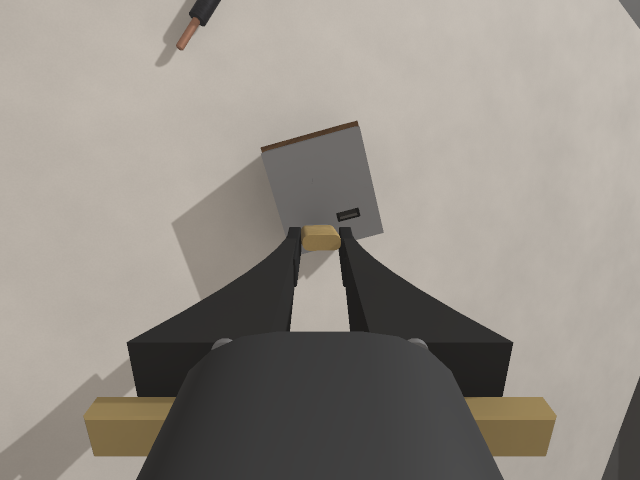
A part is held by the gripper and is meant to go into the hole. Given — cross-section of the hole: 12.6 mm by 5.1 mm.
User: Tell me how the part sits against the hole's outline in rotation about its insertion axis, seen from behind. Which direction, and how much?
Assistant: Clockwise, 15 degrees
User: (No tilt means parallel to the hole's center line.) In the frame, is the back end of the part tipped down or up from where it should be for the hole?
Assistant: up
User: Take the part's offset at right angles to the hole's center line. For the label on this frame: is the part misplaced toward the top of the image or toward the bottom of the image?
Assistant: Bottom
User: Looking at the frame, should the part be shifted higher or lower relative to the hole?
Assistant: Higher
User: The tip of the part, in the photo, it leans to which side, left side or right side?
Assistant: left
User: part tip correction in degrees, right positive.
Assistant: 2
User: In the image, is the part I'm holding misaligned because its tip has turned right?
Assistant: No
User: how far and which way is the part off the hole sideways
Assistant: 17.3 mm left
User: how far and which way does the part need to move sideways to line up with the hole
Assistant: 17.3 mm right
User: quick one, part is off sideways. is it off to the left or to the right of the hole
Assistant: to the left
